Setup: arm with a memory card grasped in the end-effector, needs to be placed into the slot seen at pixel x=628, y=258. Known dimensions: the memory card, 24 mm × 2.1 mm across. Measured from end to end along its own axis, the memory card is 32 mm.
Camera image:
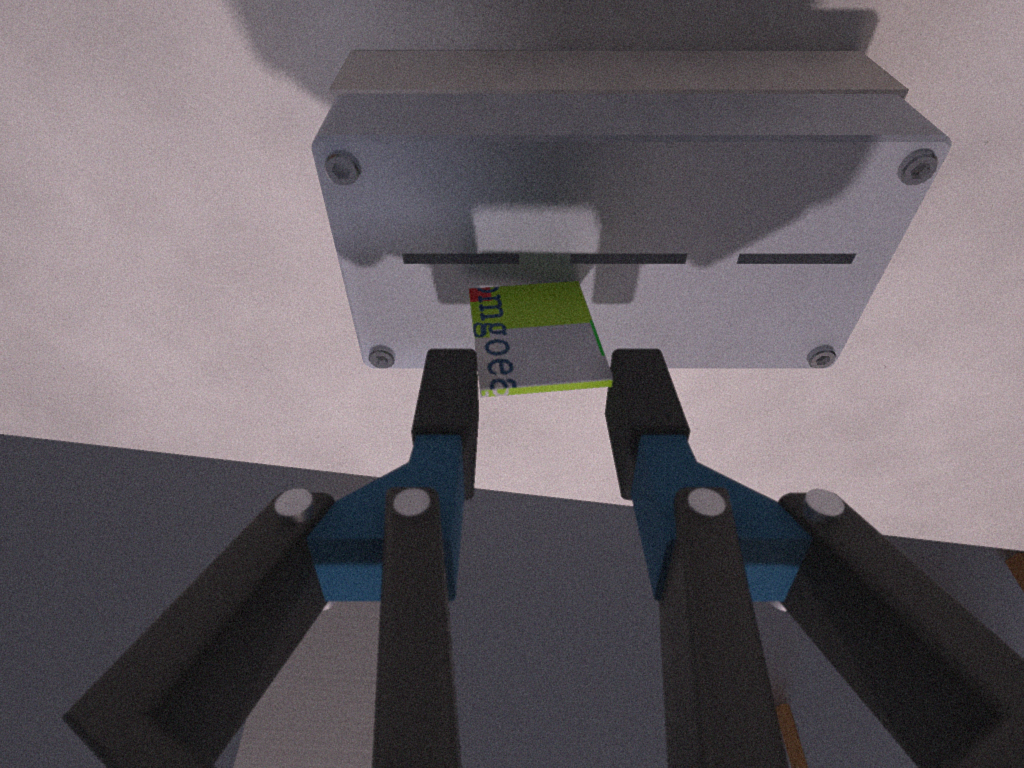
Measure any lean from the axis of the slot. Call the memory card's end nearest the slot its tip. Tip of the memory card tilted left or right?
Left
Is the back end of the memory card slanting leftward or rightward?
It slants rightward.
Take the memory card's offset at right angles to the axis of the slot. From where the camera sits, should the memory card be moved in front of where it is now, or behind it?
in front
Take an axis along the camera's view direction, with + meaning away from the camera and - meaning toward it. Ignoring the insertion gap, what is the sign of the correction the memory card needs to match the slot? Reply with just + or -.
-
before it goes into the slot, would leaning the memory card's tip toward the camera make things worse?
no
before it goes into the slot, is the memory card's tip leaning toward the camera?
no
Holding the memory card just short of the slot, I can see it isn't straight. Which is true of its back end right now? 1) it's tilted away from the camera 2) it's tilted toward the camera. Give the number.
2
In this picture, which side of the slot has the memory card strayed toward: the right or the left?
It has strayed toward the left.
